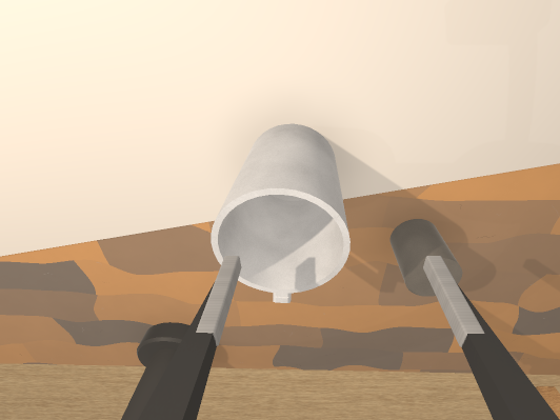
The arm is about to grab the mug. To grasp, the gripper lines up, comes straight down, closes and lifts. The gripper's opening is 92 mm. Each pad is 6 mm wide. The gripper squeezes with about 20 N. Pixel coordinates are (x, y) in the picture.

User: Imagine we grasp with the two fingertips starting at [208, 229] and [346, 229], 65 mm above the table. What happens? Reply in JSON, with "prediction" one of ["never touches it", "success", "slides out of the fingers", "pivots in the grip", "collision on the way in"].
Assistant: {"prediction": "success"}
